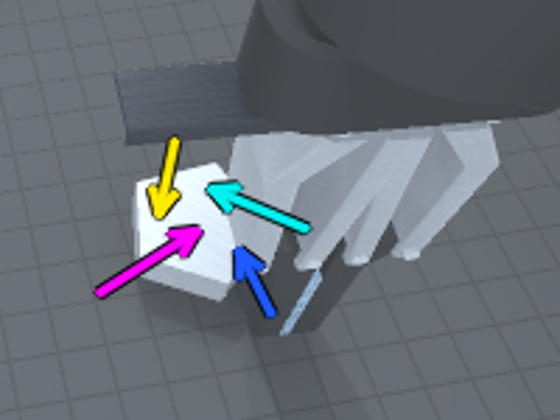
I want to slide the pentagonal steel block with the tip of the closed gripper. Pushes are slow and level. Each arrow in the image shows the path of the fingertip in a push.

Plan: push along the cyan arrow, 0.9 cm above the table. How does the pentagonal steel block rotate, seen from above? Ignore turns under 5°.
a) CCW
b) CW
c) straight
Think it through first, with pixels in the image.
The push goes from [305, 228] to [212, 189].
In the image, it goes mostly left.
The center of mass is at [195, 230]. Projected to the push's height, it's at [196, 226].
The push's line passes above the center of mass.
Pushing left, above the center of mass, turns it counterclockwise.
Answer: a
